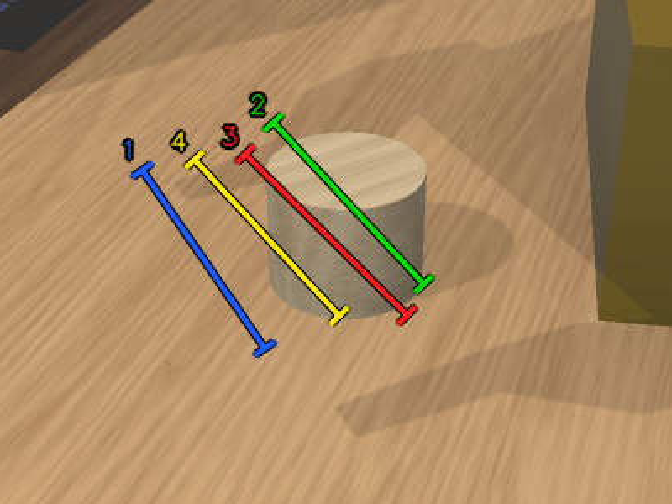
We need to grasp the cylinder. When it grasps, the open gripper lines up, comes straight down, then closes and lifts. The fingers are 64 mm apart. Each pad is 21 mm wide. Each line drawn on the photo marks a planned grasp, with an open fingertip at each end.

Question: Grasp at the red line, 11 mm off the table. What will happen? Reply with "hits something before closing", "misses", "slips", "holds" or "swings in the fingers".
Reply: holds
